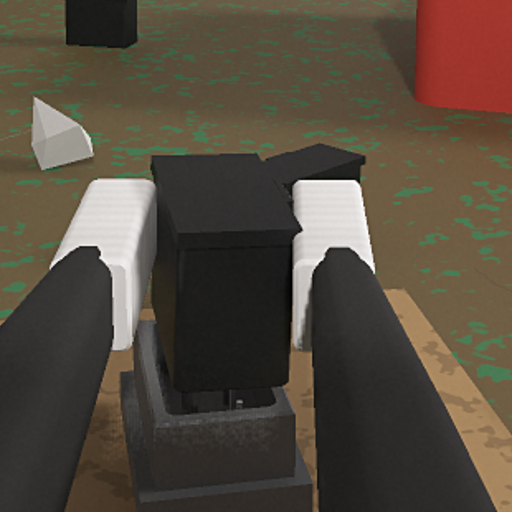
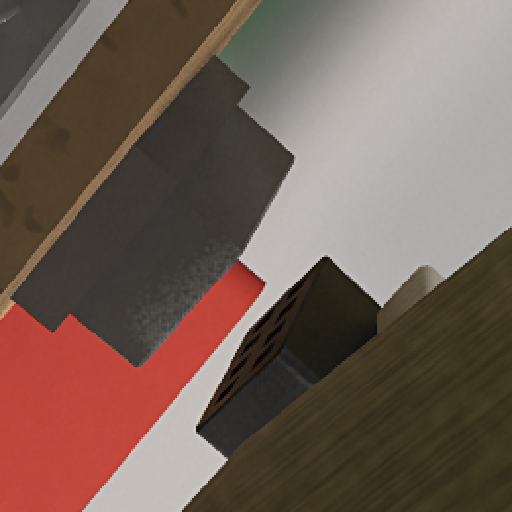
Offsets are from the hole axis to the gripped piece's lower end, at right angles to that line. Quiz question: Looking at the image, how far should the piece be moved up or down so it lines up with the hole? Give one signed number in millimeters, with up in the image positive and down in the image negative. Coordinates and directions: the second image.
+4 mm

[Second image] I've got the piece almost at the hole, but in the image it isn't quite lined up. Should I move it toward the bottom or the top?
top

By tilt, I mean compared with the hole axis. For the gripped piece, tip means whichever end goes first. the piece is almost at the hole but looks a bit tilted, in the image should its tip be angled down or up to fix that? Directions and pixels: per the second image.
its tip should be angled down.

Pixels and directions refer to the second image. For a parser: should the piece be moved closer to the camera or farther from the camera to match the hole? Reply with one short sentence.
It should be moved farther from the camera.
